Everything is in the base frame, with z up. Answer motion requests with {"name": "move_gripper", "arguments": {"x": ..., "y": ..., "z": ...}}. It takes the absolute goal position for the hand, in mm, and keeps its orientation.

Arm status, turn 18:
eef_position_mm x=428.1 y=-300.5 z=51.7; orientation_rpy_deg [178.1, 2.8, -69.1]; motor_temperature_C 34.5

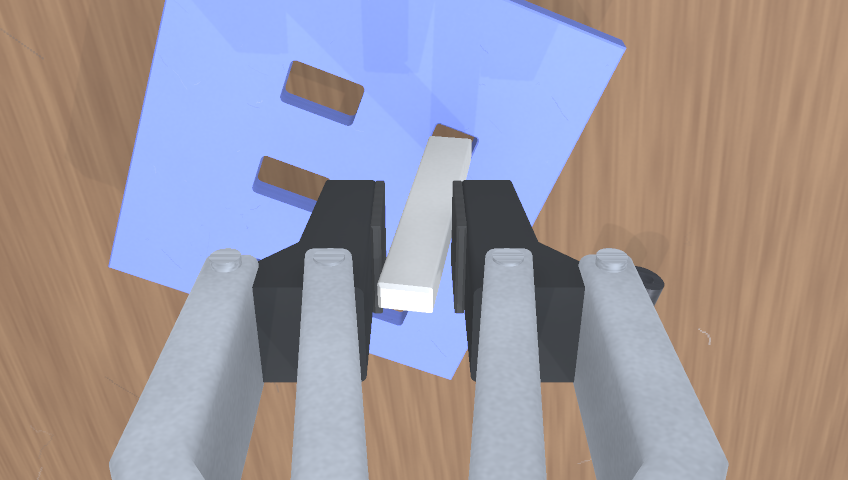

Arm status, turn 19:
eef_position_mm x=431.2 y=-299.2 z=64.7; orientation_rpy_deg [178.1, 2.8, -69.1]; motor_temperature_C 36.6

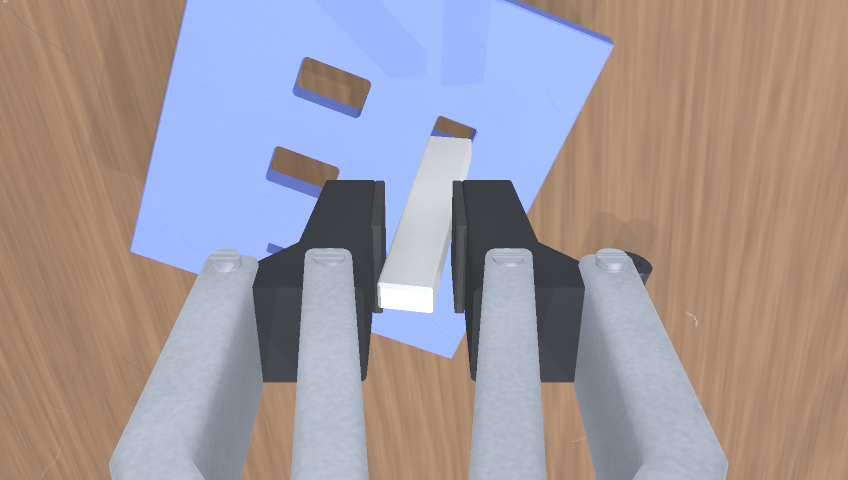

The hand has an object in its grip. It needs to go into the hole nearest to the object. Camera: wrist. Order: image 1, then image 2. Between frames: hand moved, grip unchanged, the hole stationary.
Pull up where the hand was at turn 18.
x=428.1 y=-300.5 z=51.7
